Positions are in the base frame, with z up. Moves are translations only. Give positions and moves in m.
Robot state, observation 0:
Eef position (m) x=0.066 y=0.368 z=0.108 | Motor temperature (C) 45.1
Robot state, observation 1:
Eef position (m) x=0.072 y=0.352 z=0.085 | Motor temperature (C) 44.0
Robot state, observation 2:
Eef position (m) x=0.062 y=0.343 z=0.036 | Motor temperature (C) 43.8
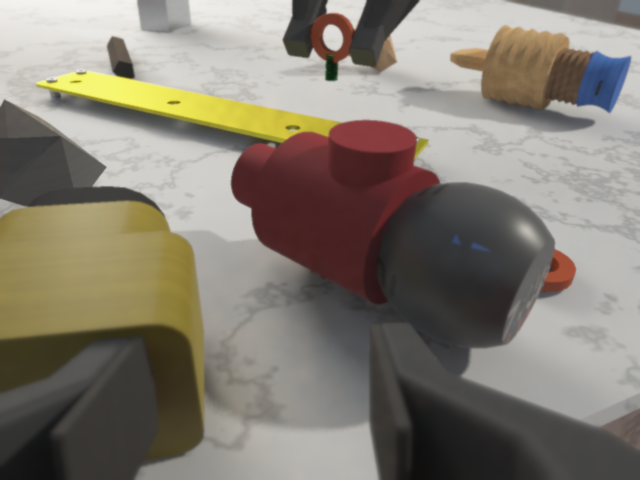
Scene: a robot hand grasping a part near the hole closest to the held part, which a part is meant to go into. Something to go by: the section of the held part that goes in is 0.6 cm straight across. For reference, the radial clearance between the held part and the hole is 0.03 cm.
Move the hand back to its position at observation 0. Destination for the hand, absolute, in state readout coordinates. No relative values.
x=0.066 y=0.368 z=0.108
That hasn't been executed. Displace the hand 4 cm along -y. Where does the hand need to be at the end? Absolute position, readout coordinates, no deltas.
x=0.062 y=0.303 z=0.036
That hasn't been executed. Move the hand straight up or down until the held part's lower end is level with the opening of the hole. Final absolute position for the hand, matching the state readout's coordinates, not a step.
x=0.062 y=0.343 z=0.020
